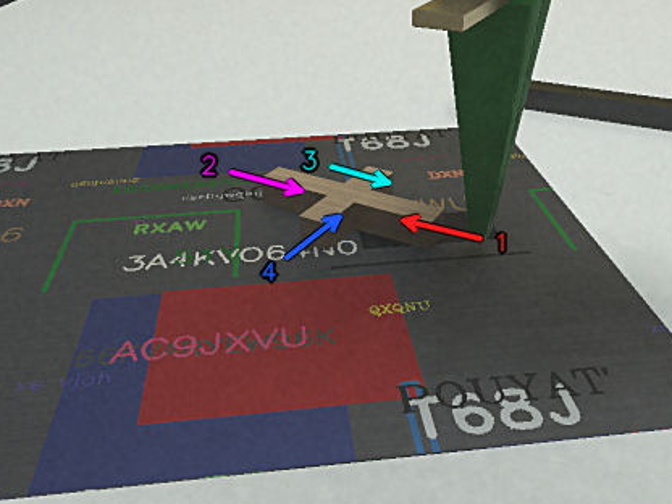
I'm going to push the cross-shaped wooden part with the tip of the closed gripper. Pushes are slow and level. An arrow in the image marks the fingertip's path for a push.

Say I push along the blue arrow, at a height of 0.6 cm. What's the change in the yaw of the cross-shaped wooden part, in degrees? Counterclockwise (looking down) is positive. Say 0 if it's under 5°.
0
